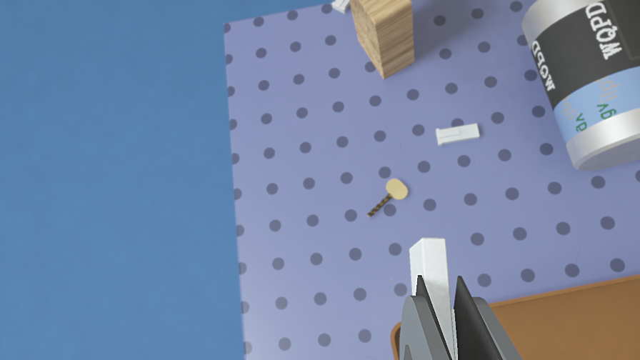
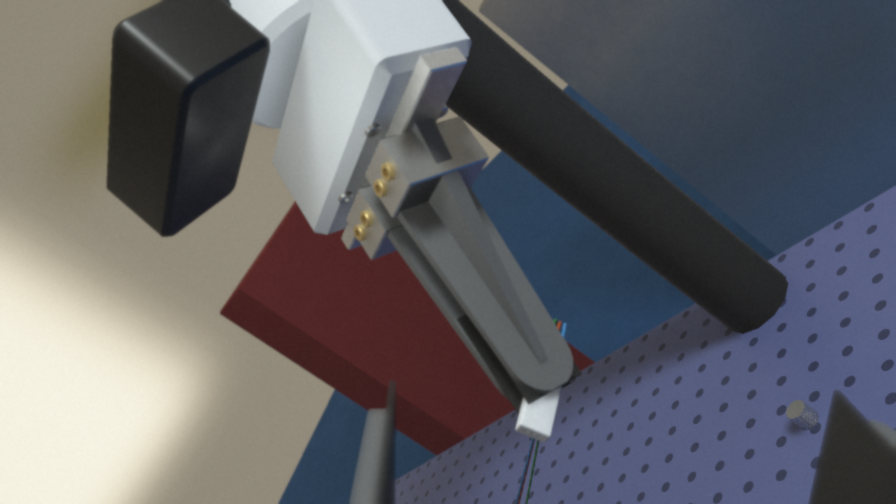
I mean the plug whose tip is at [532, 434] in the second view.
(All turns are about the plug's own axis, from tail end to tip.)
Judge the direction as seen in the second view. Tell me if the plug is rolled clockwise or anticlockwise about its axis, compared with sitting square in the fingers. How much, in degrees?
Anticlockwise, 4 degrees

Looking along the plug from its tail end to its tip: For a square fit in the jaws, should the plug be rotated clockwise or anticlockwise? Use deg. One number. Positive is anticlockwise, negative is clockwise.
+4

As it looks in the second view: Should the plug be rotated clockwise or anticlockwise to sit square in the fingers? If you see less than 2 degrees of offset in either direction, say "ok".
Clockwise
